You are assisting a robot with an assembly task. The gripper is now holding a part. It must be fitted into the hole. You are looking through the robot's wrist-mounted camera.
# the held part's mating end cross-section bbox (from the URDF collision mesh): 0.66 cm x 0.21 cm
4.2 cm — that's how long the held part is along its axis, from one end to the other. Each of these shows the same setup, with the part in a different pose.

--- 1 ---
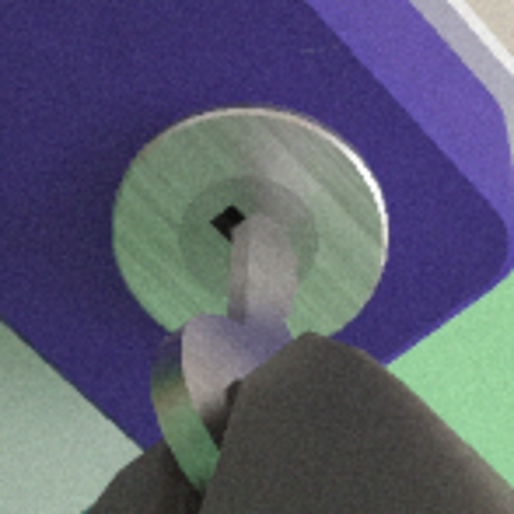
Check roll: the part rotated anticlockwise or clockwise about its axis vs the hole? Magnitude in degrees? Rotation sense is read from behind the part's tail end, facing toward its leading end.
0 deg

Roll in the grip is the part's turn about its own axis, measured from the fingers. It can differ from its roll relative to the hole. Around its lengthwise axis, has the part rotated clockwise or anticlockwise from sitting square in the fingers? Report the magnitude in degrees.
0 deg

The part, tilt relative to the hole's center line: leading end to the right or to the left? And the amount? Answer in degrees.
3 deg left

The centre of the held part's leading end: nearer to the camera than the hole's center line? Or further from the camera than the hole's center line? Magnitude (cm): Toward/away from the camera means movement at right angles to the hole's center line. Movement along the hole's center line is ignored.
0.16 cm nearer

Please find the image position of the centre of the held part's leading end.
[267, 230]

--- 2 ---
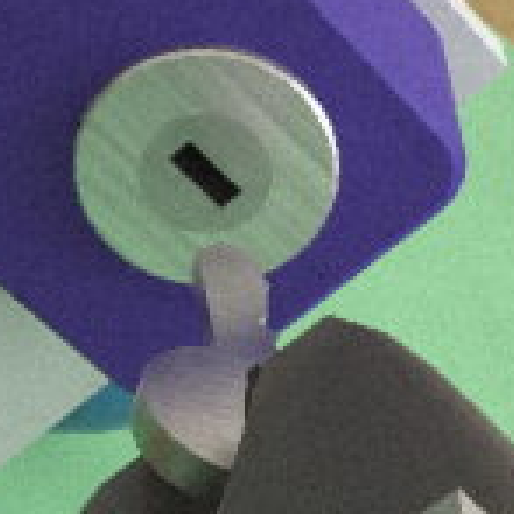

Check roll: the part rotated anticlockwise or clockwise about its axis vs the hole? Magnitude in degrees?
30 deg anticlockwise

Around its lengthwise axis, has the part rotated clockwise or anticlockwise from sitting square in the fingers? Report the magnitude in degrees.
30 deg anticlockwise

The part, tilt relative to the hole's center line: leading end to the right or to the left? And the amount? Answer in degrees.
6 deg left

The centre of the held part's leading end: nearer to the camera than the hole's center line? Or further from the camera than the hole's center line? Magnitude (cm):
0.24 cm further

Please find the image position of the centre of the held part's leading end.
[226, 255]

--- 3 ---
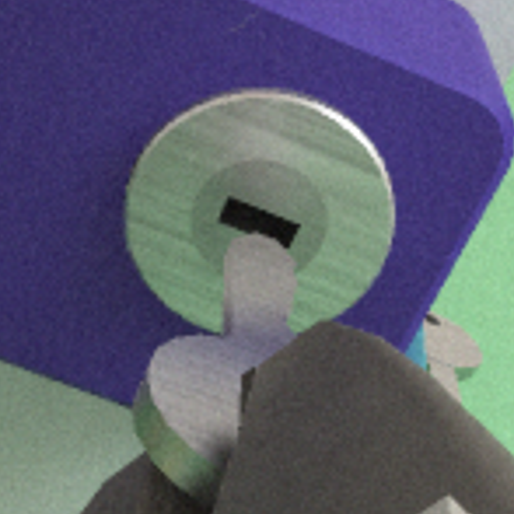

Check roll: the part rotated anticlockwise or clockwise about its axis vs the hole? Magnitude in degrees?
0 deg

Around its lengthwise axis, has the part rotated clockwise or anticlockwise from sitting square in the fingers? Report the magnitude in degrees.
24 deg anticlockwise

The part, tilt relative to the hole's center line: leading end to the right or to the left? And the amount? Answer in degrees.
0 deg

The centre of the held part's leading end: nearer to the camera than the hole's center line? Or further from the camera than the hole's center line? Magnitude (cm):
0.01 cm further

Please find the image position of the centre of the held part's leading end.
[262, 246]

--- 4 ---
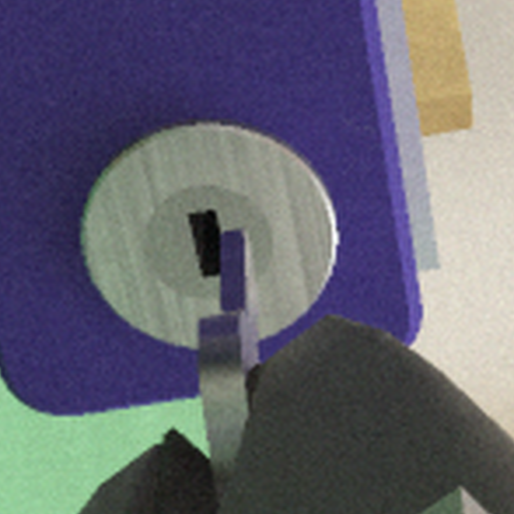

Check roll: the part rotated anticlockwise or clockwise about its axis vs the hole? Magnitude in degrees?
0 deg

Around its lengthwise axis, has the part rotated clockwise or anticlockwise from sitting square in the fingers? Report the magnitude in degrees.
32 deg clockwise

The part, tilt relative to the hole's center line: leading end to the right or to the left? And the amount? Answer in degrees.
1 deg left

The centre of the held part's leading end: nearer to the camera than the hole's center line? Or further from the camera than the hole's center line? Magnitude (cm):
0.63 cm nearer

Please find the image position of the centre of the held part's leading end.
[238, 246]

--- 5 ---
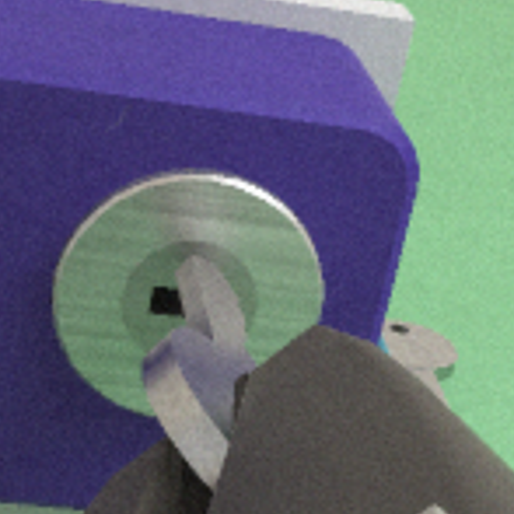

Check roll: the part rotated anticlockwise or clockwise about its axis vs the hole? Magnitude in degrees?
36 deg clockwise

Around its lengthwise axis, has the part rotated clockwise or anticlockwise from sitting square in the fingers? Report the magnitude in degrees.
0 deg

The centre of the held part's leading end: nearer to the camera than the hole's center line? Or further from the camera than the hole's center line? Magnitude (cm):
0.30 cm nearer

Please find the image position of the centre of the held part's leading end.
[204, 273]

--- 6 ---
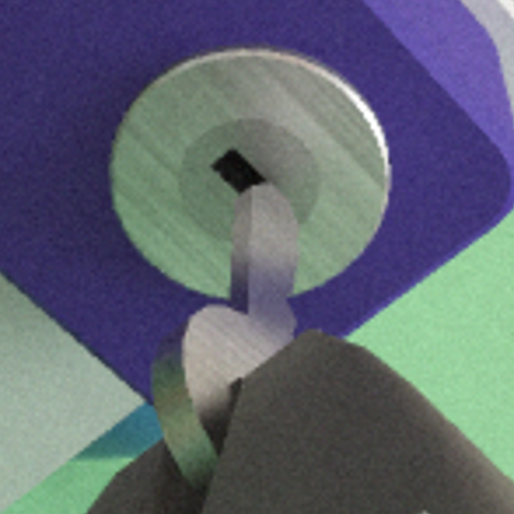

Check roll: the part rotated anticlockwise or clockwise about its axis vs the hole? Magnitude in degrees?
0 deg

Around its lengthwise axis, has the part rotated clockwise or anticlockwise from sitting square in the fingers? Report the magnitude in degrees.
0 deg

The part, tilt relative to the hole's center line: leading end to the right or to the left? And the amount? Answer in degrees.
0 deg

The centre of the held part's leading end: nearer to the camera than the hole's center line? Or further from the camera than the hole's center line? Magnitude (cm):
0.02 cm further

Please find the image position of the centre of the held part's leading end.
[269, 197]

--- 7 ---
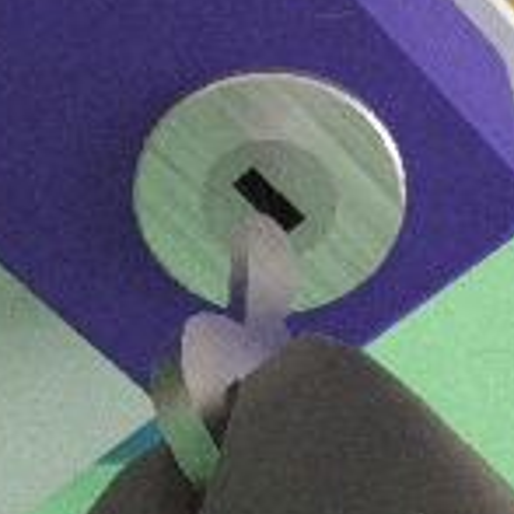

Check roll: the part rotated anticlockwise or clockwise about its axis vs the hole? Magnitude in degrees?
0 deg

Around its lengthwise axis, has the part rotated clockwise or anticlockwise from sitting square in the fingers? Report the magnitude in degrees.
0 deg

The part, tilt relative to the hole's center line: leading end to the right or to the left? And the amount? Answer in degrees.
0 deg

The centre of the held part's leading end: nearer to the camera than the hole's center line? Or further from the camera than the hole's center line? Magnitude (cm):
0.00 cm

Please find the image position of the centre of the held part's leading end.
[267, 230]

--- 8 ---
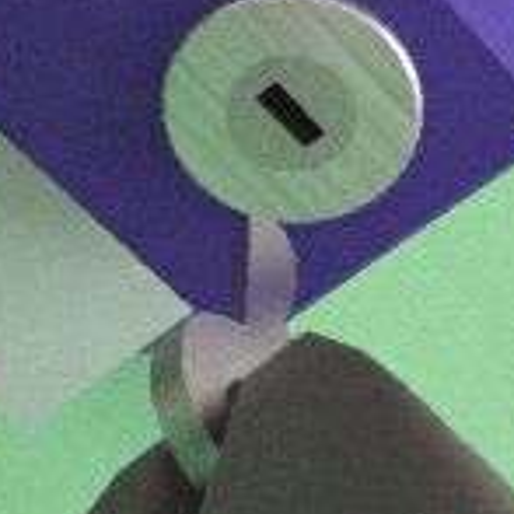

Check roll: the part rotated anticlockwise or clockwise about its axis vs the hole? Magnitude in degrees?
0 deg

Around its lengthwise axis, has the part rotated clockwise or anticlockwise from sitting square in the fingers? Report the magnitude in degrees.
0 deg

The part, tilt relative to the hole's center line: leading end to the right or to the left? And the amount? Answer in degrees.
3 deg left

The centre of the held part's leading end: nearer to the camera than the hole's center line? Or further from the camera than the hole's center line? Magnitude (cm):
0.24 cm further

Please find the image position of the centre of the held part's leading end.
[267, 230]
